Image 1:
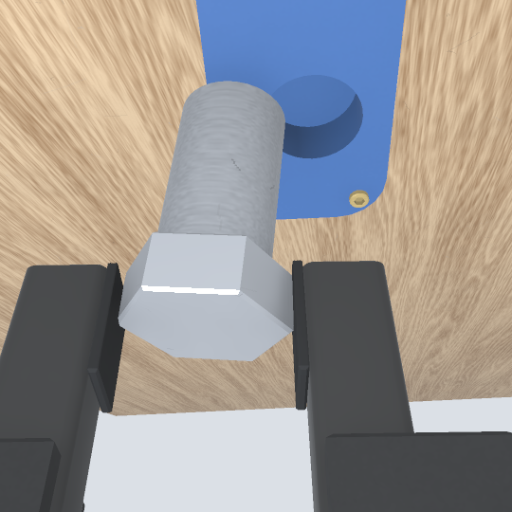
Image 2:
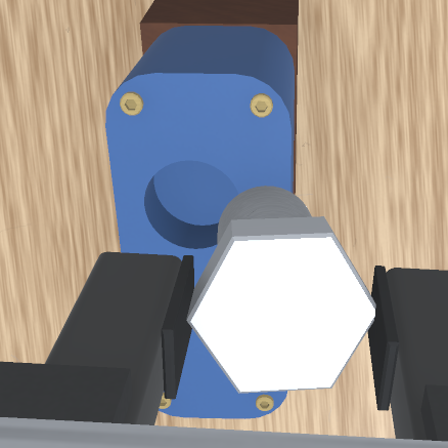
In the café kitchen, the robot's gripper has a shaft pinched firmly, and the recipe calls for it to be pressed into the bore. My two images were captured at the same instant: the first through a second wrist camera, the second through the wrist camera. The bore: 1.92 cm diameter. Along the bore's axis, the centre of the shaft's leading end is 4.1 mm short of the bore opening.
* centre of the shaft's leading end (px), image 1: [233, 119]
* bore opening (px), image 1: [312, 119]
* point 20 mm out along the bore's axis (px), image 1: [319, 188]
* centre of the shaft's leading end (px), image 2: [266, 233]
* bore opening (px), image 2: [192, 206]
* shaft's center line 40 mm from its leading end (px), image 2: [283, 310]
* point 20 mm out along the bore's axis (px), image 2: [177, 255]
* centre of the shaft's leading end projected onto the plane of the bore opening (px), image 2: [267, 224]
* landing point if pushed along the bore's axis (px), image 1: [234, 106]

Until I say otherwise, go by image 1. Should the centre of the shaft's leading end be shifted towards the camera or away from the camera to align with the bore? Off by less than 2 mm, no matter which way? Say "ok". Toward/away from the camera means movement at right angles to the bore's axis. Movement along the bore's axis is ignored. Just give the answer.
away

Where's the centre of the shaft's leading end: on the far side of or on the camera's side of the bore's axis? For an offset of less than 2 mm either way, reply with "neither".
camera's side

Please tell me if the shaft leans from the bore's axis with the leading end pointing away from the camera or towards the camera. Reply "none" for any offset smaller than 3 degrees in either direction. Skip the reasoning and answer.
towards

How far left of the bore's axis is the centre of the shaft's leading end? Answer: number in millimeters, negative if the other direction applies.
14.7

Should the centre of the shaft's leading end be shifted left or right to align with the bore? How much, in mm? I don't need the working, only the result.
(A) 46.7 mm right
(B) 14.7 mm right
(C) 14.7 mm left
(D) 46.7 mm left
B

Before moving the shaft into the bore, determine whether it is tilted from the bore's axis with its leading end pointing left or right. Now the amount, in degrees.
right, 6 degrees

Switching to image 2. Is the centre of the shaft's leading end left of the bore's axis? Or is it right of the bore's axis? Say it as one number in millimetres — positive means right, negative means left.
15.1

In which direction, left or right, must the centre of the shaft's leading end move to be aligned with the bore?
left
